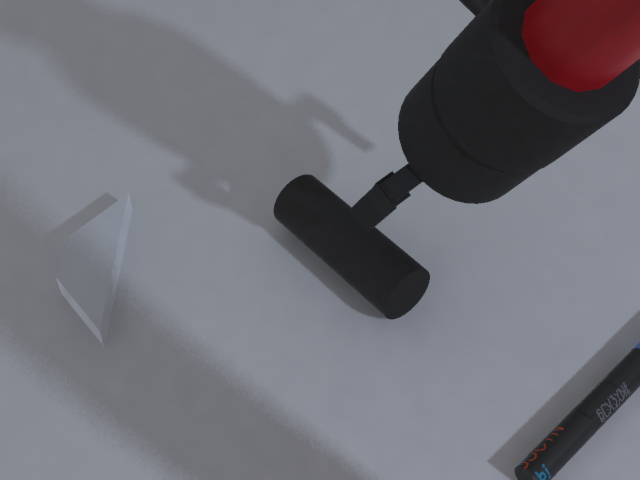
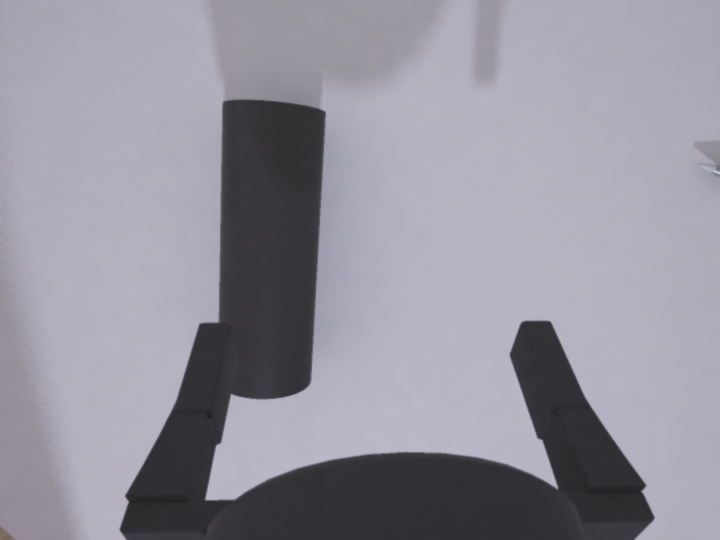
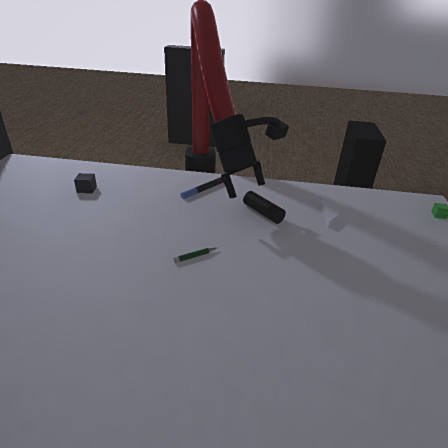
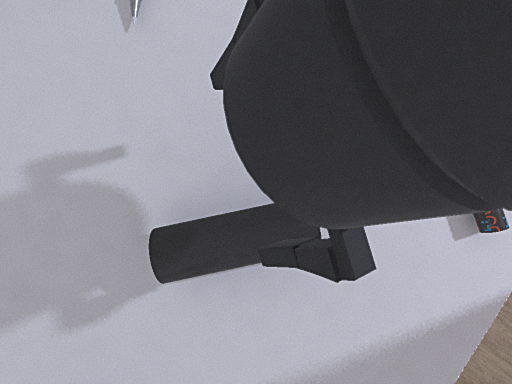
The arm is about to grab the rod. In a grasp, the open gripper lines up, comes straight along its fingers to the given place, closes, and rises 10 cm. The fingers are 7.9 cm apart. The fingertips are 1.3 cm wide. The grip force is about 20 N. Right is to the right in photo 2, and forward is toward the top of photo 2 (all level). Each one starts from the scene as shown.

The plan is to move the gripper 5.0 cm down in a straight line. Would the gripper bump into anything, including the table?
Yes

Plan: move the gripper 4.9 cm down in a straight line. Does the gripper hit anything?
Yes.

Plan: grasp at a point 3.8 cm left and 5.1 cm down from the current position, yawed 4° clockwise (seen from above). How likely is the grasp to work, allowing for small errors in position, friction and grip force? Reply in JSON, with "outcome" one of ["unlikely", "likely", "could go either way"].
{"outcome": "likely"}

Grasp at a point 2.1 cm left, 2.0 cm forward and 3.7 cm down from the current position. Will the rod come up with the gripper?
Yes

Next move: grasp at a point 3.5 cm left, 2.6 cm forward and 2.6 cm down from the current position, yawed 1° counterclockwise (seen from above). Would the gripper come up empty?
Yes

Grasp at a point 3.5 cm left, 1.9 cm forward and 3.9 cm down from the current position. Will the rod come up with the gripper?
Yes.

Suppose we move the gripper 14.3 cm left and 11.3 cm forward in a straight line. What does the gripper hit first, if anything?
Nothing

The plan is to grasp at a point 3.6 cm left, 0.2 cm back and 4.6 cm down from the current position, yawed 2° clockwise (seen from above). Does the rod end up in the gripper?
Yes

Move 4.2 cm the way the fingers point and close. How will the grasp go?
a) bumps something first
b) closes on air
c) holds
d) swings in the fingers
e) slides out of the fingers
a

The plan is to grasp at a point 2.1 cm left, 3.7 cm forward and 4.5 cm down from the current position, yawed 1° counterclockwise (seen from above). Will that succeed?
Yes.
